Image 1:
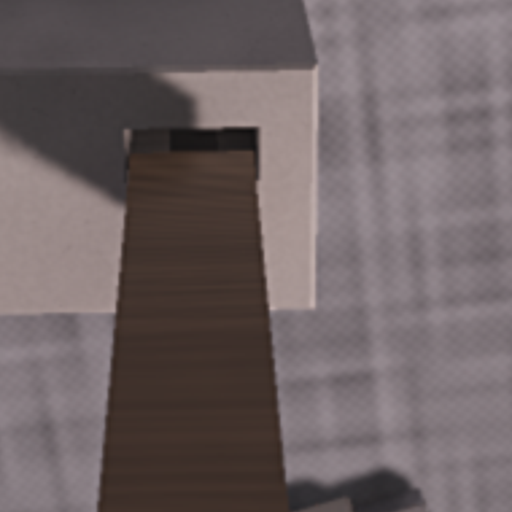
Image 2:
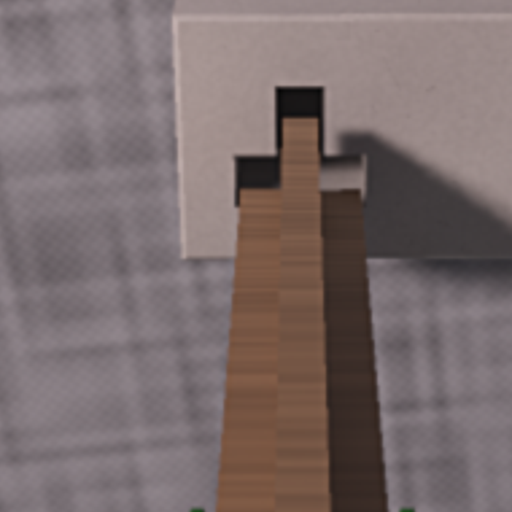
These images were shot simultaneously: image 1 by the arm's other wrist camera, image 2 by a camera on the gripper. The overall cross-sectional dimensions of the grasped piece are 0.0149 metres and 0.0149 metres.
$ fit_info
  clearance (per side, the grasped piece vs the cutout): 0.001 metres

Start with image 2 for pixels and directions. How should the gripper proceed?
It's lined up and straight, so slide it straight in.
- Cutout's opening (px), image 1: (193, 189)
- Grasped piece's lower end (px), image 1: (193, 207)
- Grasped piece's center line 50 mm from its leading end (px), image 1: (194, 445)
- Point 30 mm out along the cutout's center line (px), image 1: (193, 307)
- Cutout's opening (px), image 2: (300, 147)
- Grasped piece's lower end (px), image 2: (300, 174)
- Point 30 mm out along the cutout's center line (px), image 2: (300, 266)
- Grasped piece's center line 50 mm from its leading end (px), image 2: (301, 417)
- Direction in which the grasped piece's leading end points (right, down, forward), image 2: [0.00, -0.37, 0.93]
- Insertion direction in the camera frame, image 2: [0.00, -0.37, 0.93]
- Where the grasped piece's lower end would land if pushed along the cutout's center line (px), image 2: (300, 151)
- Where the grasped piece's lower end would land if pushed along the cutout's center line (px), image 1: (193, 185)
